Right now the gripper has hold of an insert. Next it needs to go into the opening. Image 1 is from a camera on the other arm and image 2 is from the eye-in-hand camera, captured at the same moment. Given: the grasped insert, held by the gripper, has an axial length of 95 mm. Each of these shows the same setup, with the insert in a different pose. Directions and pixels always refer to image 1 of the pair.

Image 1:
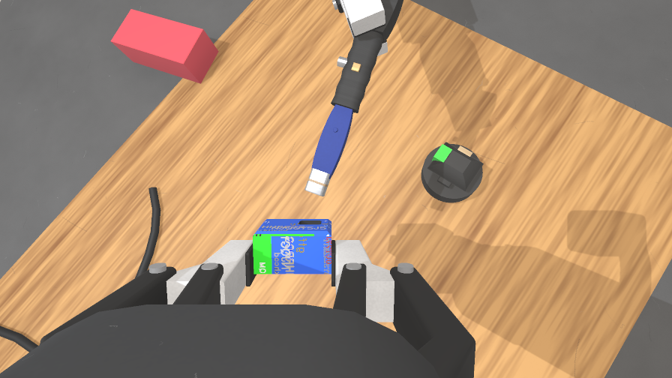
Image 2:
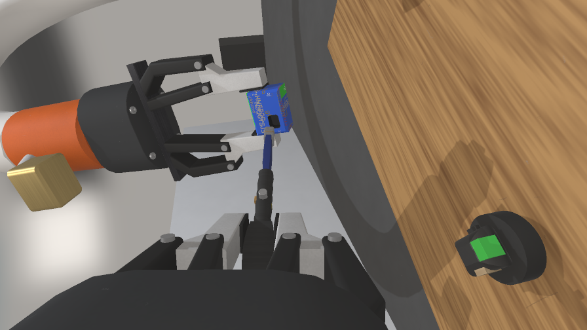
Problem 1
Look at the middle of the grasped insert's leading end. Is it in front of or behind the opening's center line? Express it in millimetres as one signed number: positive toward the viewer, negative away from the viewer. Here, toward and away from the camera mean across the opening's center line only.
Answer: 0.1
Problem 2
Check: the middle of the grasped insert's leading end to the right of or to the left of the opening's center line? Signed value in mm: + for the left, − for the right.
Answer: -1.7
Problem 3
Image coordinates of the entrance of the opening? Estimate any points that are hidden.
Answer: (310, 222)
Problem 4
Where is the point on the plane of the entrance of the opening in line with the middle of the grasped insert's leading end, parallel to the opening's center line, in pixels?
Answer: (314, 222)
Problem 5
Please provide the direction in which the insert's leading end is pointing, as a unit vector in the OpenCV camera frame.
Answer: [-0.33, 0.94, 0.00]

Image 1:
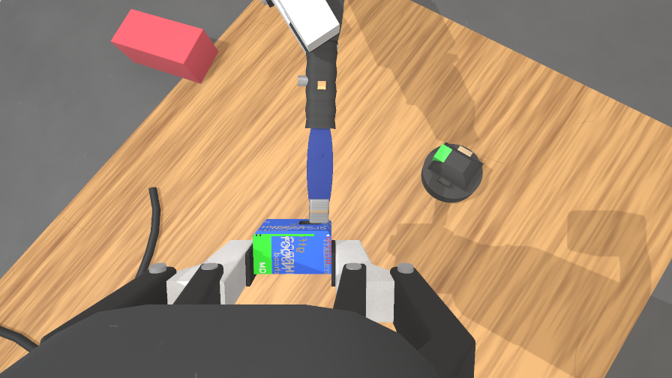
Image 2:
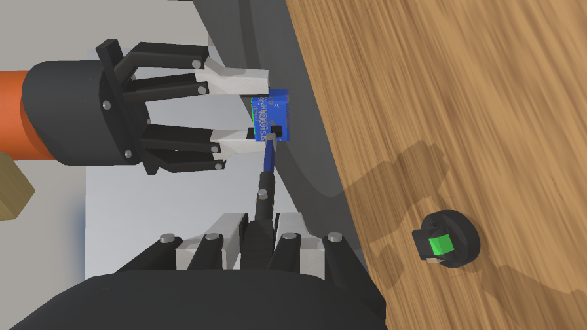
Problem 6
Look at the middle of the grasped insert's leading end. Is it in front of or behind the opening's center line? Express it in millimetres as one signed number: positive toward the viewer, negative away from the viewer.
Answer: 3.4
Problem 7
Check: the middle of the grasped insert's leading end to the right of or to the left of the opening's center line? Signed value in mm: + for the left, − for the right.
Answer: -3.4
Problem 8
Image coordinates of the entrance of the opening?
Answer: (310, 222)
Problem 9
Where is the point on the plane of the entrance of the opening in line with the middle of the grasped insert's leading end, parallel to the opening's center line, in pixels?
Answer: (318, 224)
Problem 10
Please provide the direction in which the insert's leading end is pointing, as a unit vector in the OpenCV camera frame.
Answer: [-0.02, 0.99, 0.14]

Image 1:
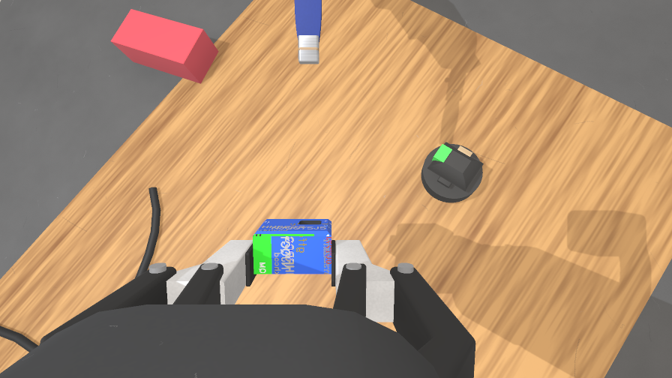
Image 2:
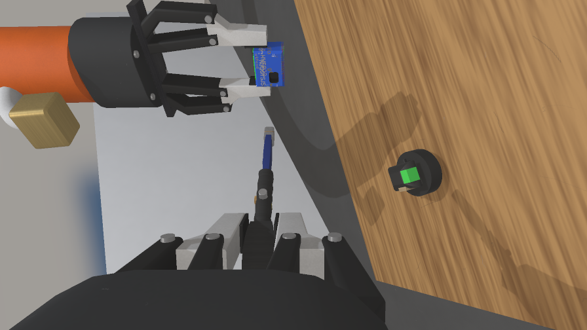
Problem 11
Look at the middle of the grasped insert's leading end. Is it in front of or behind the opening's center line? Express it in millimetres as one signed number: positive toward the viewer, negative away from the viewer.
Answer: 0.0
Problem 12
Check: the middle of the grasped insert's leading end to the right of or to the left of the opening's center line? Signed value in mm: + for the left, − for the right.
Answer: 0.0
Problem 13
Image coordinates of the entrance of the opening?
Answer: (310, 222)
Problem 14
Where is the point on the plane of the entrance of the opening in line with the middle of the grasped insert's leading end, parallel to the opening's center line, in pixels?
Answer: (310, 222)
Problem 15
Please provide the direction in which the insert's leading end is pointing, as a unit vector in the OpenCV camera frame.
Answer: [0.00, 0.99, 0.14]
